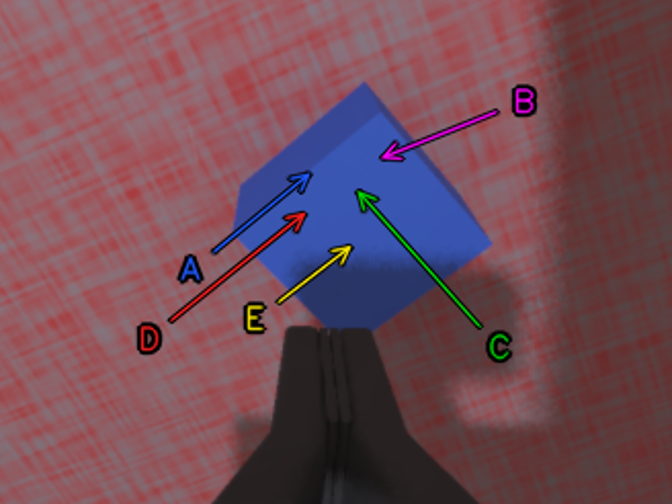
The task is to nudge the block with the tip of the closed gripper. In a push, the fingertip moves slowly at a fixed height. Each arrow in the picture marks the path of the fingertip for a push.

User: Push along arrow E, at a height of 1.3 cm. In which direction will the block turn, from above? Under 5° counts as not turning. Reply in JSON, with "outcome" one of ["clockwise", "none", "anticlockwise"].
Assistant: {"outcome": "anticlockwise"}
